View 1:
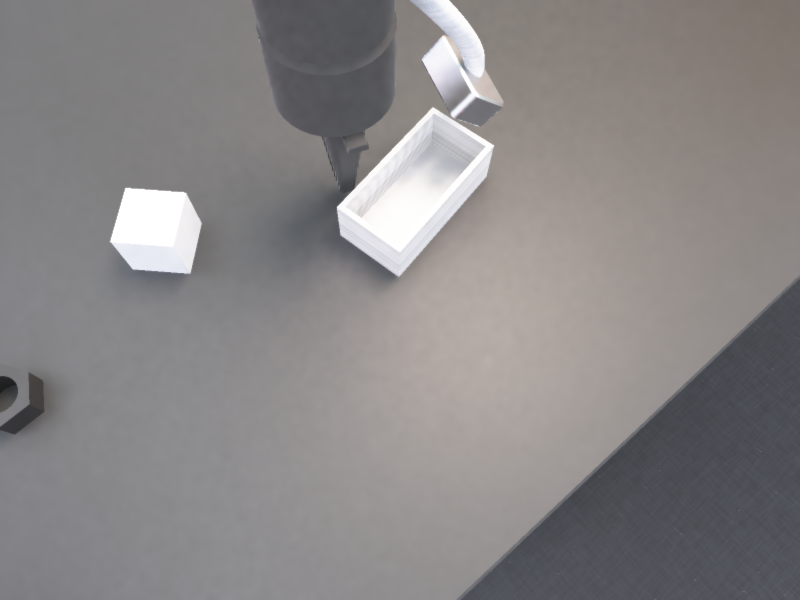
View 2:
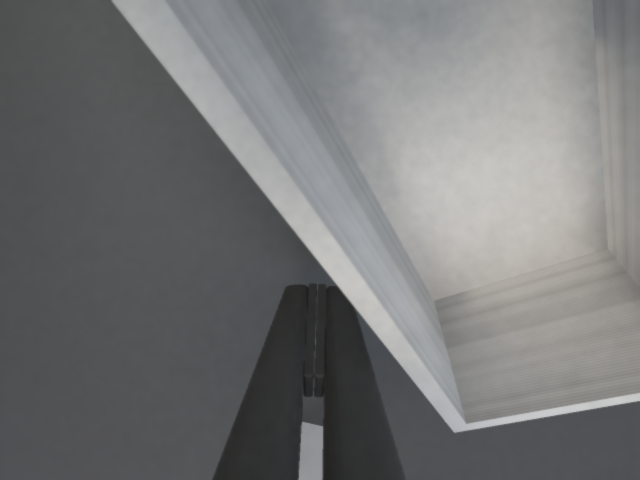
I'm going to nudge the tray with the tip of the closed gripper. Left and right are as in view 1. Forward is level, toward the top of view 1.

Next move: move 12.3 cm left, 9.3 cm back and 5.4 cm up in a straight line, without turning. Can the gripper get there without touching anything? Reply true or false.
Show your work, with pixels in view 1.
Path of the gripper's tip: (344, 183) to (139, 259)
Height above the table: 1.1 cm to 6.5 cm
Nothing is in the way.
Answer: true
